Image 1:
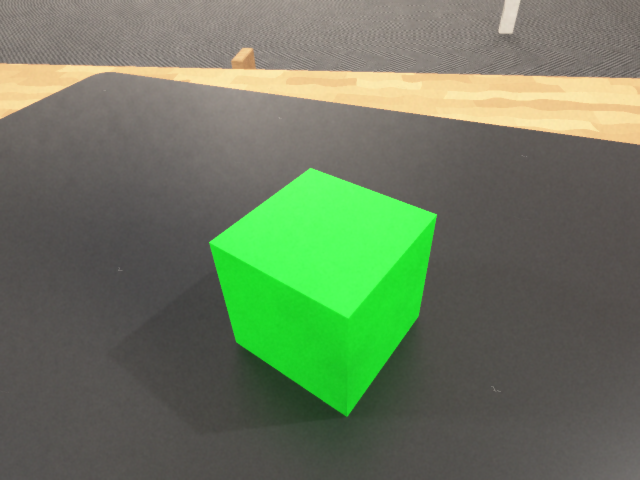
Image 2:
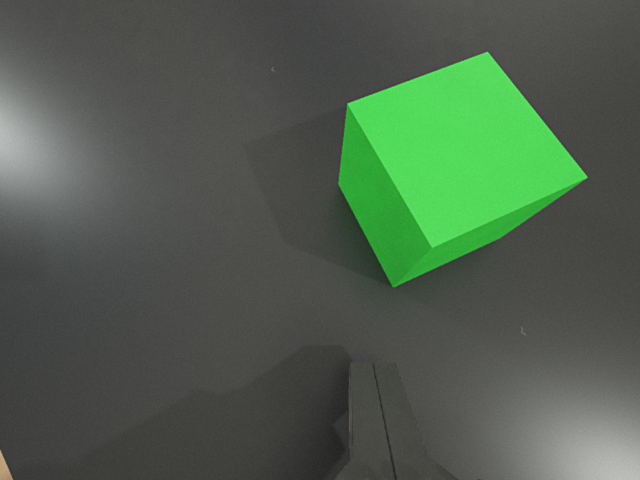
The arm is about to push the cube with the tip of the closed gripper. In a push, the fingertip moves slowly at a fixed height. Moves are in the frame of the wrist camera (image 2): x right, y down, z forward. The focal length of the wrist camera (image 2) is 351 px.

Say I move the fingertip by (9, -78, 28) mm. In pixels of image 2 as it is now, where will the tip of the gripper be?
(382, 188)

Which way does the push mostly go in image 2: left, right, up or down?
up

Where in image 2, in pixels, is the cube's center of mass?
(435, 181)

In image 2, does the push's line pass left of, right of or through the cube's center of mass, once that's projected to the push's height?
Left of it

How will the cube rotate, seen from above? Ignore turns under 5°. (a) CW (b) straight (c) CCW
a
